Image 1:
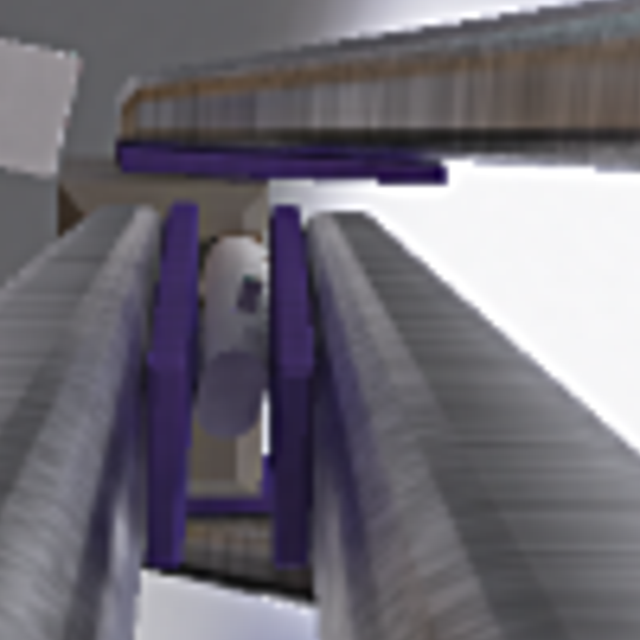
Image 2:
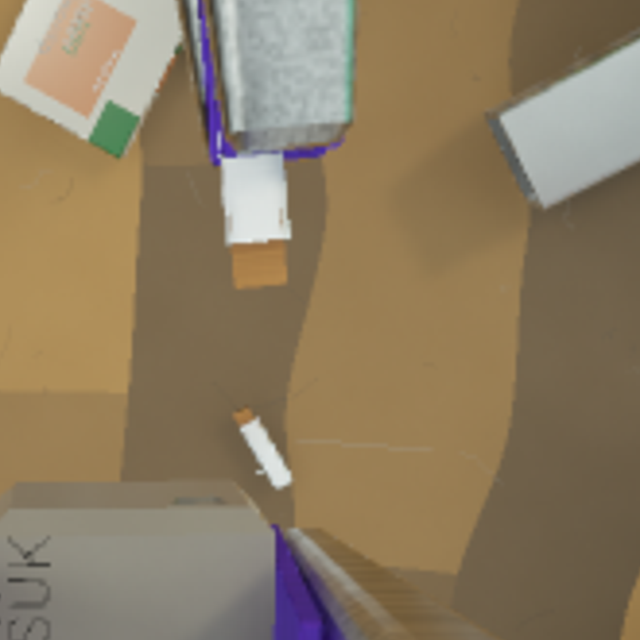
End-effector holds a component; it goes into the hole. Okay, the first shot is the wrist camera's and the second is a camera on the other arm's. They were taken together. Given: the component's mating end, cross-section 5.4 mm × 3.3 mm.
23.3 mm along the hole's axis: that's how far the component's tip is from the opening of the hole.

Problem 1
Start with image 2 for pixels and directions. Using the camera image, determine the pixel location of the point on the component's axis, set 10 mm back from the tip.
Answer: (254, 189)
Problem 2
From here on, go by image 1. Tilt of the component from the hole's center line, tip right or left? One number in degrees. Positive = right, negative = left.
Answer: 2
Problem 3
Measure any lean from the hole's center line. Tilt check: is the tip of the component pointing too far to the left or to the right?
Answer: right
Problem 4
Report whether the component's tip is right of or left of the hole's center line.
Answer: right
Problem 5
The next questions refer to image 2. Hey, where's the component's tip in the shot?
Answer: (262, 286)
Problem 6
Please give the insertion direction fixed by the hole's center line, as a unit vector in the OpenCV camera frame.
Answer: [0.00, 0.99, 0.14]
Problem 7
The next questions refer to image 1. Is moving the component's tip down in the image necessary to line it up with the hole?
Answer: yes
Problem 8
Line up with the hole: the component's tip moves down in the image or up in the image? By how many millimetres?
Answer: down, 6.2 mm
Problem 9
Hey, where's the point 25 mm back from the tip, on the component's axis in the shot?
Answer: (231, 377)
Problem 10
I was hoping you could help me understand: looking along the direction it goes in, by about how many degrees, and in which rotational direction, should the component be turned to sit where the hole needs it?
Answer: 14° counterclockwise
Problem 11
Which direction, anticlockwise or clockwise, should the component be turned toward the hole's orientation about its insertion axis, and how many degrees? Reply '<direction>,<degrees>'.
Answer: anticlockwise,14
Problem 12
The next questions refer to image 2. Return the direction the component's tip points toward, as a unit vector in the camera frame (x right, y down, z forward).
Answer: [0.10, 0.99, 0.11]
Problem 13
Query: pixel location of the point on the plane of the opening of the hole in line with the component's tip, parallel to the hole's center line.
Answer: (259, 503)
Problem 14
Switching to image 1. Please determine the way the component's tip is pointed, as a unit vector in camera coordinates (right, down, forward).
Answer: [-0.01, -0.25, 0.97]
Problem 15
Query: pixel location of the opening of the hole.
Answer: (201, 268)
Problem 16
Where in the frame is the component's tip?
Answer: (233, 258)
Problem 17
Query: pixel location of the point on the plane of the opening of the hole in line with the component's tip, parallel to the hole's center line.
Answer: (226, 201)
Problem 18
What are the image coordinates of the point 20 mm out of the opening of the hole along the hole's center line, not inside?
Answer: (204, 324)
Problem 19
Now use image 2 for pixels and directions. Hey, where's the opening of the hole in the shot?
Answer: (198, 500)
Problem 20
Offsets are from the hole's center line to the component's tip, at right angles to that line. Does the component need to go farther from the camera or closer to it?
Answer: Farther from the camera, by 1.2 mm.
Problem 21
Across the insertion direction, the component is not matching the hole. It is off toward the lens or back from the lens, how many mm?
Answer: Toward the lens, 1.2 mm.
